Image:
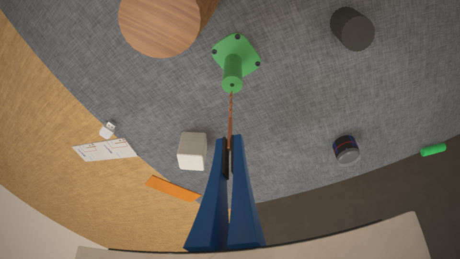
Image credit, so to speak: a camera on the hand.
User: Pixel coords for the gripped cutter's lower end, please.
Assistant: [231, 92]
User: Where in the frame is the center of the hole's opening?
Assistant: [232, 85]
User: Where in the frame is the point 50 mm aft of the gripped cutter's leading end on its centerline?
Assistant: [229, 139]
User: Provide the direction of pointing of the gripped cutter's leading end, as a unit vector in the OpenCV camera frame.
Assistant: [0.03, -0.71, 0.70]
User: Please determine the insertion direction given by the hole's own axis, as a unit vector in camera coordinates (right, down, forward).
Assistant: [0.03, -0.71, 0.70]
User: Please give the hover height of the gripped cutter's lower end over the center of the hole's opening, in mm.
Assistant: 7 mm
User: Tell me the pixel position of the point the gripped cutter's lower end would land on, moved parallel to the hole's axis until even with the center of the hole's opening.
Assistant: [231, 87]
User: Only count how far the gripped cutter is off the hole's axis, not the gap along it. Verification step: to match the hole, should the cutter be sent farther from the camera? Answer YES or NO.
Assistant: NO
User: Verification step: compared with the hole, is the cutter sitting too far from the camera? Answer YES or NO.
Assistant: YES
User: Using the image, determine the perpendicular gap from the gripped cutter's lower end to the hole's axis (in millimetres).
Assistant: 2 mm
